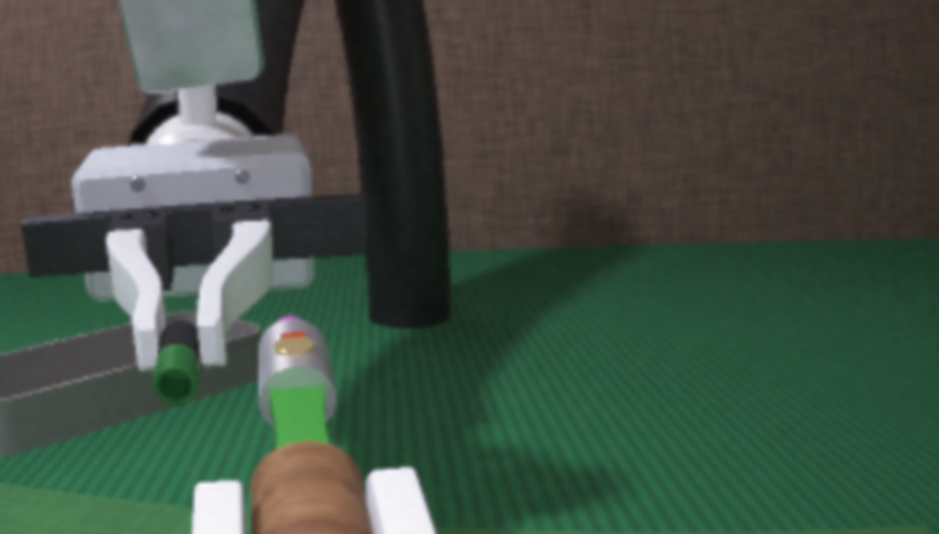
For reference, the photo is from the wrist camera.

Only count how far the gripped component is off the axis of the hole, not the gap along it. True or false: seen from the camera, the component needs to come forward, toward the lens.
False
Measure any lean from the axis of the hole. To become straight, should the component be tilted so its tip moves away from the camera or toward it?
It should be tilted so its tip moves toward the camera.
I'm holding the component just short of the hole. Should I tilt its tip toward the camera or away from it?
Toward the camera.
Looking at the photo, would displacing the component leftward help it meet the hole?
Yes
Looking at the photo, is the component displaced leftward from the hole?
No
